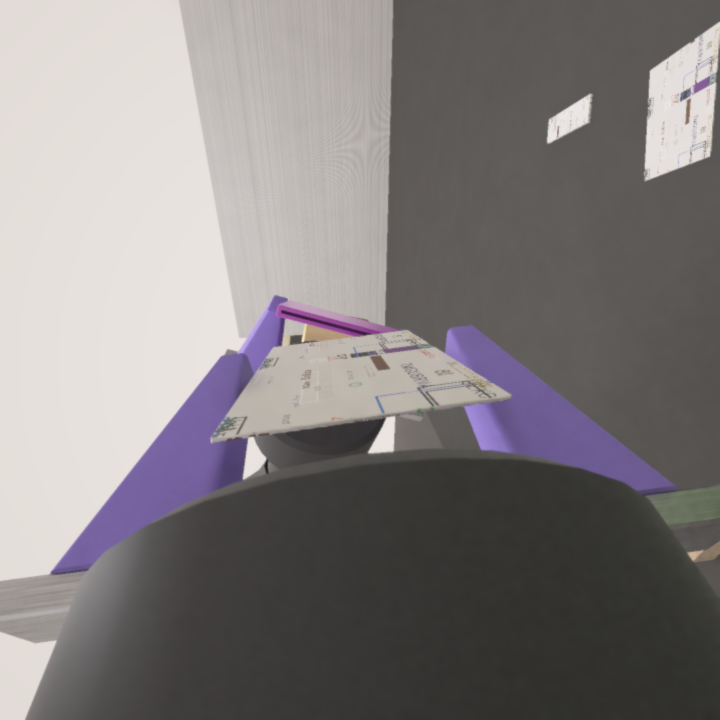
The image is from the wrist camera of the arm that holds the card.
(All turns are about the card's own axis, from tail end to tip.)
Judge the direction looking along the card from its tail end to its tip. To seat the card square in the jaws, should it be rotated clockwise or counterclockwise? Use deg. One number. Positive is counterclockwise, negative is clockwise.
0
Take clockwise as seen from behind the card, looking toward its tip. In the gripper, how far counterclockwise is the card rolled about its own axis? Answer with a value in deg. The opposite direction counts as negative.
0
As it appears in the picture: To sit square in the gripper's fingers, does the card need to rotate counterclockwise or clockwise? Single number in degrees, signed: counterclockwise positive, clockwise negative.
0
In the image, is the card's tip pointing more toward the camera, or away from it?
Away
